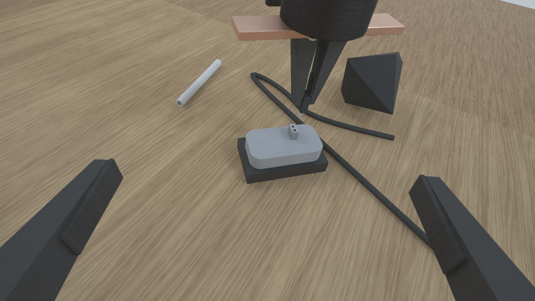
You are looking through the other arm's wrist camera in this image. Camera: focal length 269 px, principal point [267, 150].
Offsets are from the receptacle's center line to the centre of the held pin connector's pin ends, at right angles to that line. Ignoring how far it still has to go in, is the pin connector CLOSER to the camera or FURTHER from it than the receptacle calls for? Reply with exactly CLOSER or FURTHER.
FURTHER

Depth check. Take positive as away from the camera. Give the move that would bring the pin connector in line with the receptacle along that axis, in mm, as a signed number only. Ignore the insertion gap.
-4.5

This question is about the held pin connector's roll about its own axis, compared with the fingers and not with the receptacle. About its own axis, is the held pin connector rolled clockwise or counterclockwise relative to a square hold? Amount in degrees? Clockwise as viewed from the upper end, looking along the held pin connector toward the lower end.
Hard to tell from this view: somewhere between 34° clockwise and 12° counterclockwise. A closer look or another angle would help.

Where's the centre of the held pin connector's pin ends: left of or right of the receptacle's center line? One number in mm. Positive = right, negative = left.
2.3

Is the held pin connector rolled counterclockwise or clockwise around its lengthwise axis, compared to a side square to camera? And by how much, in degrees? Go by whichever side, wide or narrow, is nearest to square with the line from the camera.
Unclear from this view: probably between 20° counterclockwise and 66° counterclockwise. A closer look or another angle would help.

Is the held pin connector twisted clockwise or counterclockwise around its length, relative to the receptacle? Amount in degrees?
Can't tell exactly from this view: somewhere between 14° clockwise and 32° counterclockwise. A closer look or another angle would help.

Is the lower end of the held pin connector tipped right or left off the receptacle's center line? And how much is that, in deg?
0°

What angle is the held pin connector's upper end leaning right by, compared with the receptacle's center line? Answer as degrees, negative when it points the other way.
0
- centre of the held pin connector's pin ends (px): [299, 116]
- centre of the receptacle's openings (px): [293, 128]
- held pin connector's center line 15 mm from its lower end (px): [302, 103]
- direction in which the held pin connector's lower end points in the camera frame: [-0.10, 0.66, 0.74]
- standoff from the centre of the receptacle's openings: 11.0 mm
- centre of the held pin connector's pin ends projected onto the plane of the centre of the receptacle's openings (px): [297, 125]
